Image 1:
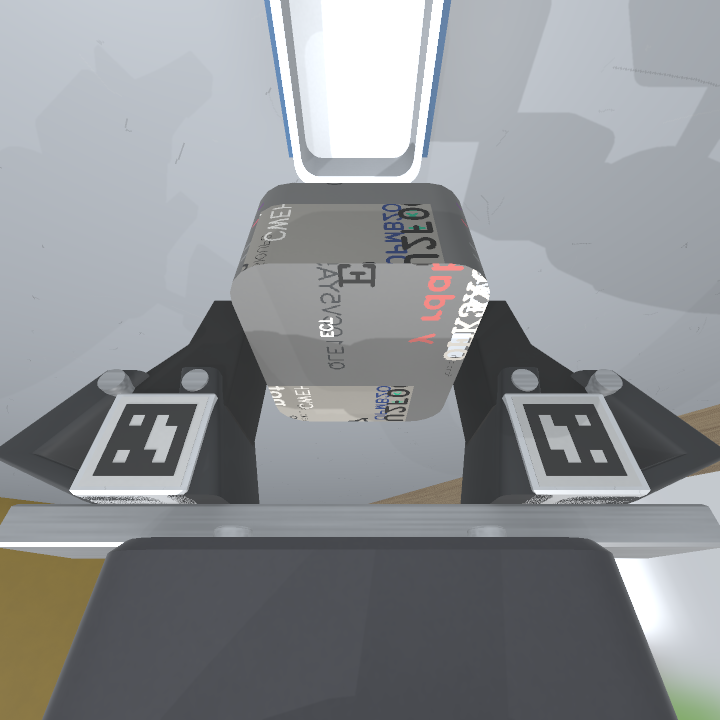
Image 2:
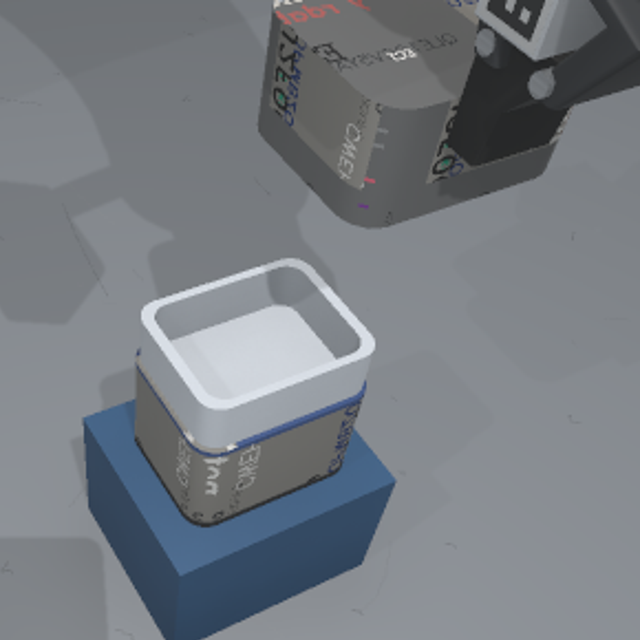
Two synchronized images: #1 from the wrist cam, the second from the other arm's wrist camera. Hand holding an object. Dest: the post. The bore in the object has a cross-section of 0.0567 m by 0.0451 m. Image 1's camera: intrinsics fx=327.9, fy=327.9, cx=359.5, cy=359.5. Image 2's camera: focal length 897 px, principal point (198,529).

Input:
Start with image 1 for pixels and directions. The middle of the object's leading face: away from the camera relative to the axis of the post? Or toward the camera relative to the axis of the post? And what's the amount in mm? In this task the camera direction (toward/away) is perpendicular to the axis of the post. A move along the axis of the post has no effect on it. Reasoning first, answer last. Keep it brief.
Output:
Image 1: leading end at (359,288), post at (357,90)
Image 2: leading end at (401,144), post at (257,328)
Let g be the gap along the axis, d the offset away from image 1's camera, and s the offset to the right in image 1
s ≈ 1.1 mm
In image 1 it looks 45.2 mm out along the axis: 0.25 g + 0.97 d - 0.02 s = 45.2
In image 2 it looks 48.5 mm out along the axis: 0.73 g + 0.41 d + 0.54 s = 48.5
Solving: g = 46.1 mm, d = 34.7 mm
Answer: 34.7 mm away

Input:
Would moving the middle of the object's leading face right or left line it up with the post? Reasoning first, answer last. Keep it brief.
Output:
Leading end at (359,288), post at (357,90)
Gap along the axis ≈ 45.8 mm
Pushed straight on, it lands at (359,206)
Its miss has a component of 3.3 px right
Scale that way ≈ 2.98 px/mm
Offset = 3.3 / 2.98 = 1.1 mm
Answer: left

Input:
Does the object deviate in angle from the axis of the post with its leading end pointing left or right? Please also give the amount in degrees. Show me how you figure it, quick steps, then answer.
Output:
Leading end at (359,288)
20 mm back along its center line: (359,340)
If it were straight, that would be at (359,340)
The difference has a component of 0.0 px right
At about 3.85 px/mm, that's 0.0 / 3.85 = 0.0 mm
Its back end leans asin(0.0 / 20) = 0° that way
Answer: 0 degrees

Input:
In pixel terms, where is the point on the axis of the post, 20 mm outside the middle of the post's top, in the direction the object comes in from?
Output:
(356,115)

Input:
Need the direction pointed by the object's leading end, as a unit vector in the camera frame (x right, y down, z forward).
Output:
[0.00, -0.81, 0.59]

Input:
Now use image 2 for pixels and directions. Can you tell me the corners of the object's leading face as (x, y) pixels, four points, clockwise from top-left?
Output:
(242,118), (438,66), (562,170), (356,238)

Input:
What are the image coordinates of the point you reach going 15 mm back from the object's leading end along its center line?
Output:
(418,84)

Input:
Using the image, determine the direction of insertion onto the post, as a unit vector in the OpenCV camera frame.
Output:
[-0.07, 0.55, 0.83]

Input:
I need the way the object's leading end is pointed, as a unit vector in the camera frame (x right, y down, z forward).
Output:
[-0.07, 0.55, 0.83]

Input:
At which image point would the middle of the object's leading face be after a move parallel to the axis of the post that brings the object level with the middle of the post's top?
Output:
(360,290)

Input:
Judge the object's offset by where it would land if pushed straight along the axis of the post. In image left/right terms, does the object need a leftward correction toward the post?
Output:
Yes

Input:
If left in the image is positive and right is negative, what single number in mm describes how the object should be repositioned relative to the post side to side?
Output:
+25.6 mm
